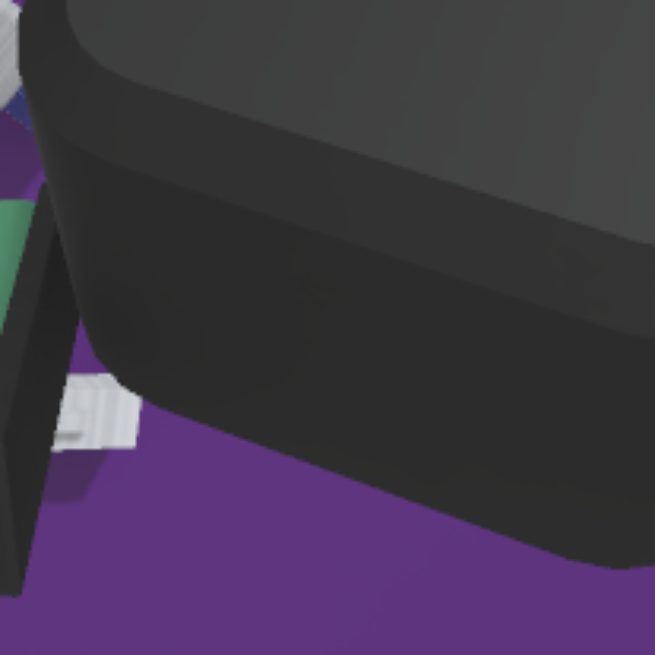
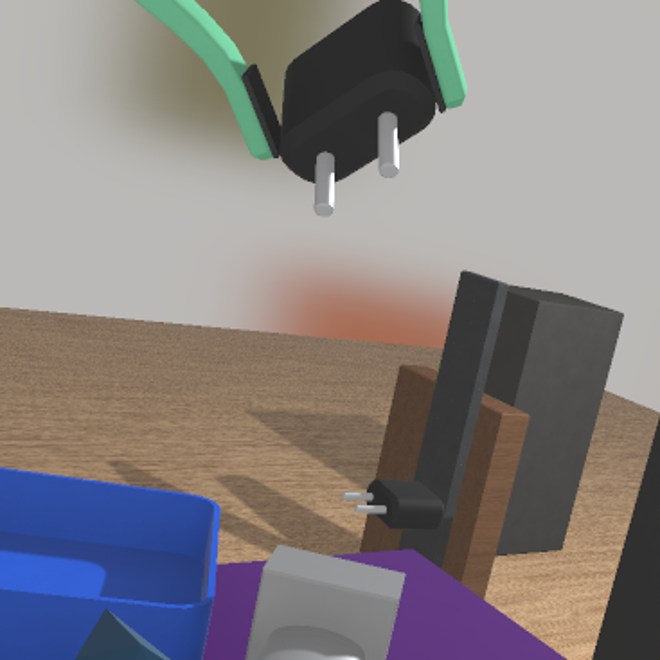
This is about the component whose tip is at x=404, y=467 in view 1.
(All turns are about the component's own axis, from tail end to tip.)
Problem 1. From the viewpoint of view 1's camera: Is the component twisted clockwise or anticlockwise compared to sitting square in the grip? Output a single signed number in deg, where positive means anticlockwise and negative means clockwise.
-20
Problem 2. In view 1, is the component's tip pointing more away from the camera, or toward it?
Away
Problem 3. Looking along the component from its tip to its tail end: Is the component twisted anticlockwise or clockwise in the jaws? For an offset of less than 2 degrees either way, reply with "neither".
Anticlockwise
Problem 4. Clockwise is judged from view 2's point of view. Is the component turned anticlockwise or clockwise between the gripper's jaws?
Anticlockwise
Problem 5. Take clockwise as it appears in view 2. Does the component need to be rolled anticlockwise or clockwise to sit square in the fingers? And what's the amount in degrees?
Clockwise, 20 degrees
